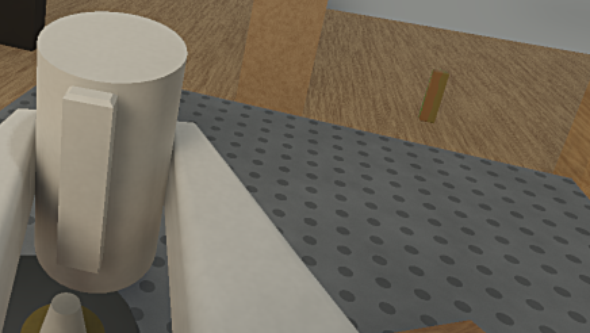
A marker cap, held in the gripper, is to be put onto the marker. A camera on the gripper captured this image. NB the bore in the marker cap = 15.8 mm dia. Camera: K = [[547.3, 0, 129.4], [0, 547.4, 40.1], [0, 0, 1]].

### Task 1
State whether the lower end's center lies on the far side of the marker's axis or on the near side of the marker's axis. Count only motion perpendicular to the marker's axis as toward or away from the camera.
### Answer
Far side

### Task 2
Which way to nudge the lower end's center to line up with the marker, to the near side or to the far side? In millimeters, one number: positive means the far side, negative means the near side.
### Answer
-3.4

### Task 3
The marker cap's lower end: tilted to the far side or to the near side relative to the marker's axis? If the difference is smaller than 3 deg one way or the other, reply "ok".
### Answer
Far side

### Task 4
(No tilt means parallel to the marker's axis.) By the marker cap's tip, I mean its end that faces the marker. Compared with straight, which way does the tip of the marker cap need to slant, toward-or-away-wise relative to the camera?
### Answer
Toward the camera

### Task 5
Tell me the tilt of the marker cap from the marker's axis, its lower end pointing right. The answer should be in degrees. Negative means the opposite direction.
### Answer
1

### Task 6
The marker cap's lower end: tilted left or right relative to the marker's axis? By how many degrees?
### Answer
Right, 1 deg
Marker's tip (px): (66, 303)
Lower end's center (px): (96, 241)
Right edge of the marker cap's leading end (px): (156, 245)
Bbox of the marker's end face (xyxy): [51, 292, 80, 314]
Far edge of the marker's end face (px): (67, 292)
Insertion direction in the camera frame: [-0.11, 0.95, 0.31]
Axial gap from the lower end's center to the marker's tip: 8.9 mm
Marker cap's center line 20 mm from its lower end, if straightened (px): (108, 123)
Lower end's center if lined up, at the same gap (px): (70, 255)
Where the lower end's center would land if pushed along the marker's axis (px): (90, 288)
